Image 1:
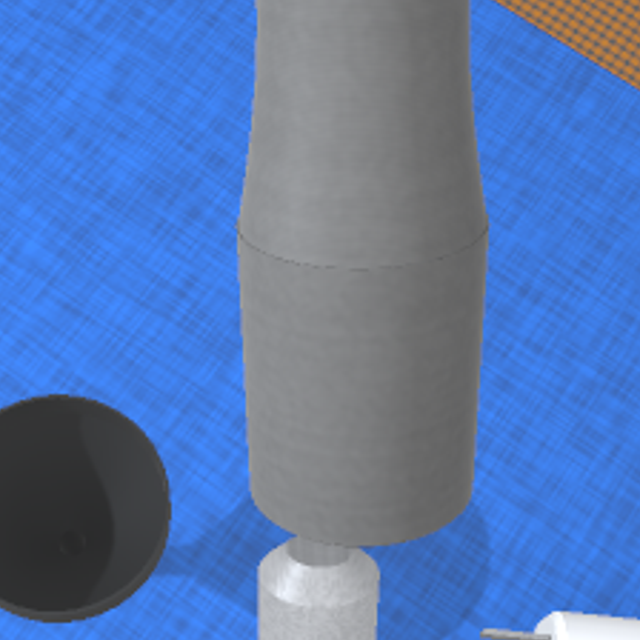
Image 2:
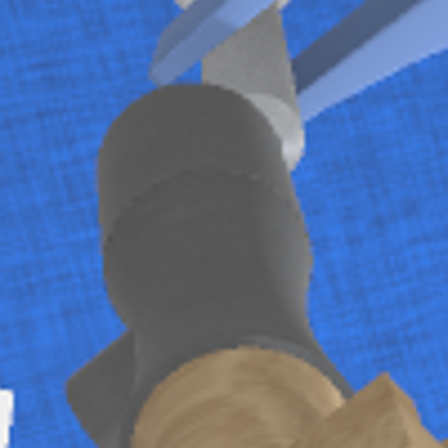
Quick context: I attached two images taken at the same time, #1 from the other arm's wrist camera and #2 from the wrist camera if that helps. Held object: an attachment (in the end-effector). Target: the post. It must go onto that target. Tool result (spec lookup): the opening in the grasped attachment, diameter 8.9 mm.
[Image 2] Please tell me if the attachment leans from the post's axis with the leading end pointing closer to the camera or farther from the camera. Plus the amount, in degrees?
Closer, 0.7°

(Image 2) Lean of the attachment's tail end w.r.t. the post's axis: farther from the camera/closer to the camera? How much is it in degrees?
Farther, 0.7°

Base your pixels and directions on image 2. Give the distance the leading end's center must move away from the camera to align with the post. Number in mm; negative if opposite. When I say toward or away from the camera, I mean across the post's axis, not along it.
-1

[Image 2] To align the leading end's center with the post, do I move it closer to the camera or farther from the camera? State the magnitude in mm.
Closer, 1 mm

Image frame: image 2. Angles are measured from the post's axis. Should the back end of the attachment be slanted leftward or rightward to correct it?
It should be slanted leftward.

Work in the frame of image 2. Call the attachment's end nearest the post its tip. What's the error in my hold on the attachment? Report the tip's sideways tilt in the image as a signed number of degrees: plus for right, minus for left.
-3.2°
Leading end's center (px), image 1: (360, 485)
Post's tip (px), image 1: (319, 548)
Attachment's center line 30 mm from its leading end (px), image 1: (362, 65)
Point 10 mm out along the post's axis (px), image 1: (323, 423)
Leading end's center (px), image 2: (189, 169)
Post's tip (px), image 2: (256, 148)
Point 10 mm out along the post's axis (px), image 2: (262, 190)
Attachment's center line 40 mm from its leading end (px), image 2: (231, 385)
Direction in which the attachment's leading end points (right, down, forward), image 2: [-0.06, -0.37, 0.93]
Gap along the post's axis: 2 mm
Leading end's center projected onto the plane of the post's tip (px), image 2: (189, 160)
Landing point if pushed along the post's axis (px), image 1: (359, 511)

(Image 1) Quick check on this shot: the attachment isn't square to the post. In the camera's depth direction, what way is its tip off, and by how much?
Away from the camera, 2.3°
